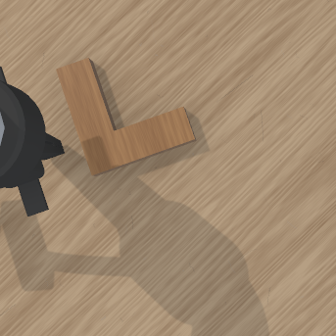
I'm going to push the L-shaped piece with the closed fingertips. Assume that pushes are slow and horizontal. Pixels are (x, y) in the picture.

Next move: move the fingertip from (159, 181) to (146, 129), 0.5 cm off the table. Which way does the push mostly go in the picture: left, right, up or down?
up

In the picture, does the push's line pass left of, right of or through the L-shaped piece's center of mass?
Right of it

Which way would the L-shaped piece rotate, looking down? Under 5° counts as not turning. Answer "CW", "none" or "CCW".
CCW
